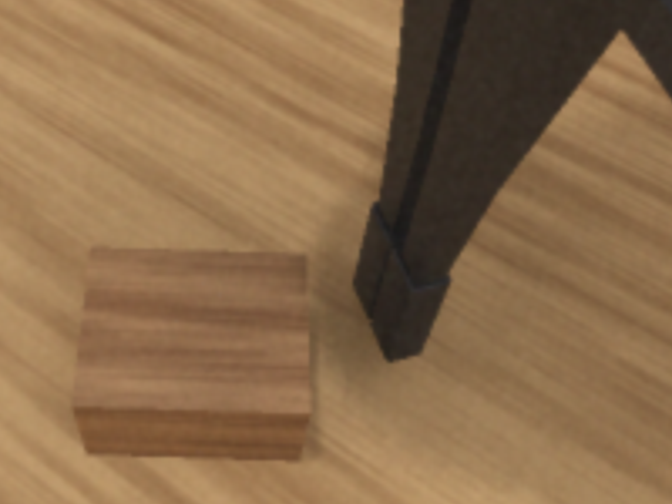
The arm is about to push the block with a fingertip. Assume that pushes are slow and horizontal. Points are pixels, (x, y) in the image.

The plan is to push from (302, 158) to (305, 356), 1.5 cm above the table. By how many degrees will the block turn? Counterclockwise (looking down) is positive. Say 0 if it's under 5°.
-44
